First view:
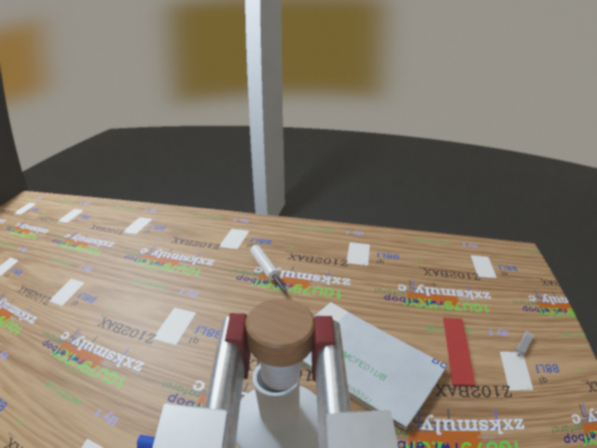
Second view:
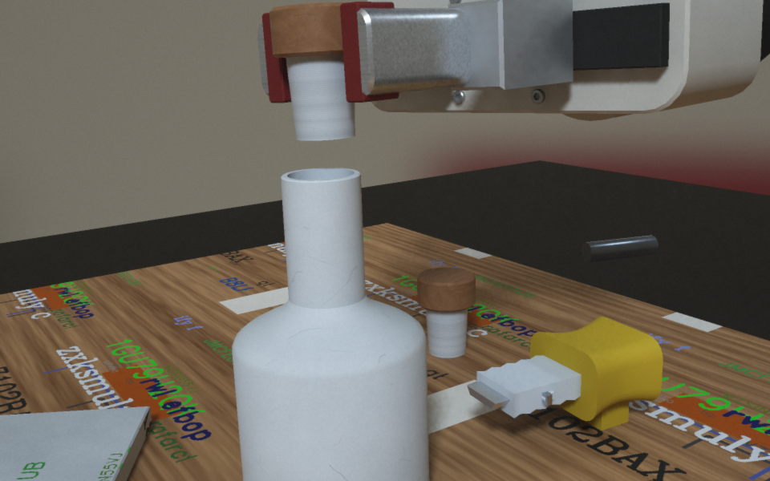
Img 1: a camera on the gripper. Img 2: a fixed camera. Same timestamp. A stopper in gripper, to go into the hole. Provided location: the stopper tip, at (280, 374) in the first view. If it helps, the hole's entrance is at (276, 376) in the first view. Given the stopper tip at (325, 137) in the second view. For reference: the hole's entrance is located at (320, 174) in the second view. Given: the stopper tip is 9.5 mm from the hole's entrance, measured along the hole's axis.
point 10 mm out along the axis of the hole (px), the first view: (274, 364)
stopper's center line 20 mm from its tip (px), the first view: (280, 346)
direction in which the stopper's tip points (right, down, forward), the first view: [-0.03, 0.87, 0.50]
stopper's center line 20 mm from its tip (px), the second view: (320, 65)
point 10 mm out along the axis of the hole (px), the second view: (318, 138)
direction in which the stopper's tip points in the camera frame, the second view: [0.06, 0.97, 0.22]
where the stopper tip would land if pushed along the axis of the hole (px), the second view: (327, 170)
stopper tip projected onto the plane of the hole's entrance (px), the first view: (281, 385)
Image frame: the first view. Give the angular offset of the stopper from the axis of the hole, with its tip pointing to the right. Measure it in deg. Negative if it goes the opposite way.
-2
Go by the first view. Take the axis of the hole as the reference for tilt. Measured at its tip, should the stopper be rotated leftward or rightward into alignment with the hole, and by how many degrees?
Rightward, 2°
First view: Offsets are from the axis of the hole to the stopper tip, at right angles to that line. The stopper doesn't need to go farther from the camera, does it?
Yes, it does.
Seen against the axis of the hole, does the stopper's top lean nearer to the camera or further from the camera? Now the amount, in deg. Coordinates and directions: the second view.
2° further
